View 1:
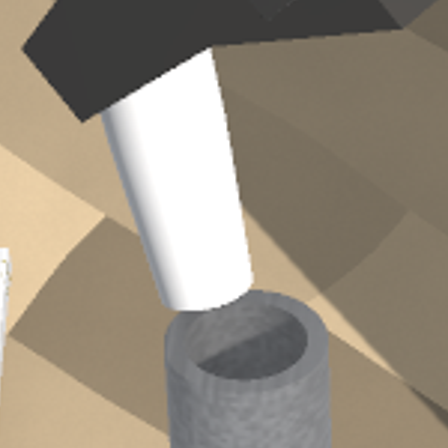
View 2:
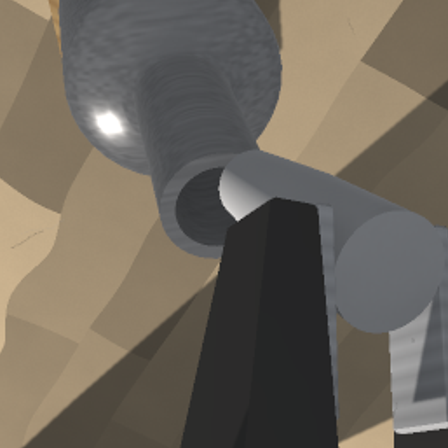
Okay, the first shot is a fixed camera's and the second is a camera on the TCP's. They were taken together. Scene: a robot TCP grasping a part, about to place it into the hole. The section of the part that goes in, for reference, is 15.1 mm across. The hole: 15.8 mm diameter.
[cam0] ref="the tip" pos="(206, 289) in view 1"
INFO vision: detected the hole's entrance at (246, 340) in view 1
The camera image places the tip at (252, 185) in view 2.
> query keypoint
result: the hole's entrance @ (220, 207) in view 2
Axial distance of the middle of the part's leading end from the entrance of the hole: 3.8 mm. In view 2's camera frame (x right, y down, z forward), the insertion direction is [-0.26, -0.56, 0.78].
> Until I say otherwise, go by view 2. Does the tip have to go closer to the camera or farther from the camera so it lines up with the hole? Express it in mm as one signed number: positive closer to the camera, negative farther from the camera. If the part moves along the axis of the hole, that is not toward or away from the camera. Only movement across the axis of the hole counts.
-4.2
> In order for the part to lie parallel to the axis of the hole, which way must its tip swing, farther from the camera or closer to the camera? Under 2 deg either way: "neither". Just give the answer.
Closer
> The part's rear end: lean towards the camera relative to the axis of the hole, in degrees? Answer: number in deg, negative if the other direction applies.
10
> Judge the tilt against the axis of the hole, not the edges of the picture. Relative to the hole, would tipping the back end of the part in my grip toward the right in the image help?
No
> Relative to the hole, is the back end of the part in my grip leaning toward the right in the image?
Yes
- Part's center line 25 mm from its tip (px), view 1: (162, 110)
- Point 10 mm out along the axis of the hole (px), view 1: (243, 278)
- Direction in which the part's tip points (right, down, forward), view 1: [0.21, 0.83, 0.51]
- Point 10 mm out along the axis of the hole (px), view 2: (231, 238)
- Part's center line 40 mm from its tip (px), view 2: (371, 260)
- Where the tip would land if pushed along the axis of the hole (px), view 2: (248, 174)
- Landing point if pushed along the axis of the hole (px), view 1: (208, 312)
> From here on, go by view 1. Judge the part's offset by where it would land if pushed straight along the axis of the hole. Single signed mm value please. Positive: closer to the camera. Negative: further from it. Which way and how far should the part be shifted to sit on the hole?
6.2
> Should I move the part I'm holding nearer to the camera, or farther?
I should move it nearer.
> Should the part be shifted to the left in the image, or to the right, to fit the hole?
It should be shifted to the right.
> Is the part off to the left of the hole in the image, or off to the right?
It's off to the left.
